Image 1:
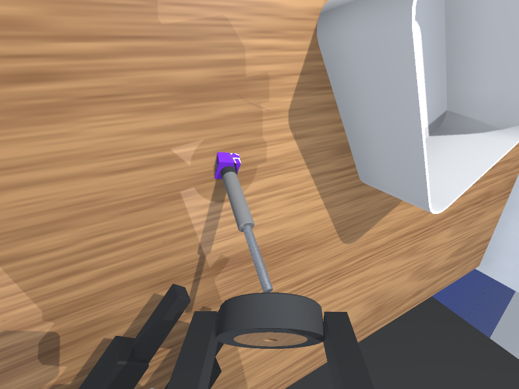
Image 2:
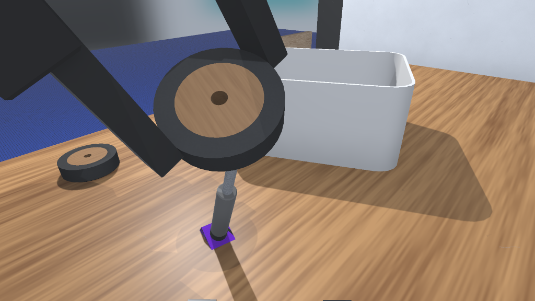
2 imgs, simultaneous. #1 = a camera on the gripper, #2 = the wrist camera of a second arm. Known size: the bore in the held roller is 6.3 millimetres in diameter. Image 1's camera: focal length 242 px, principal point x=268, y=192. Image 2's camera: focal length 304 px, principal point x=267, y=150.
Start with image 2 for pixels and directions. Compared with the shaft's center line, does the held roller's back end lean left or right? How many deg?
12 degrees left

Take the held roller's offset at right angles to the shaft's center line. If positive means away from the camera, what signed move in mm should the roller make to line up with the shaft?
-2.0 mm

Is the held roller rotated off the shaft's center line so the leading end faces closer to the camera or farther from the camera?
Farther

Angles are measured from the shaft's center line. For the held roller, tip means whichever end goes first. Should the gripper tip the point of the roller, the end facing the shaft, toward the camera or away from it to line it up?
Toward the camera
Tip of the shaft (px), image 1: x=268, y=291
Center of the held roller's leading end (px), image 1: x=270, y=308
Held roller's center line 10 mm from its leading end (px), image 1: x=270, y=332
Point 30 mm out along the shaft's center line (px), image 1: x=290, y=355
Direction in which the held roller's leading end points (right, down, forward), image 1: [0.01, -0.76, 0.65]
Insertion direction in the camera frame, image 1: [-0.33, -0.73, 0.60]
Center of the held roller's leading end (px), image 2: x=224, y=116
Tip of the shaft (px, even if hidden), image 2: x=237, y=139
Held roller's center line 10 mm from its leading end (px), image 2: x=220, y=102
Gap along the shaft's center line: 10.0 mm
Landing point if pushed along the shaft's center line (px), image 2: x=222, y=133
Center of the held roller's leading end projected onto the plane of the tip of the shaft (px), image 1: x=264, y=288

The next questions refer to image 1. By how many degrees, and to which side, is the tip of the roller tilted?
19° to the right

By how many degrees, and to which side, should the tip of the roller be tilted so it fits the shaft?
19° to the left
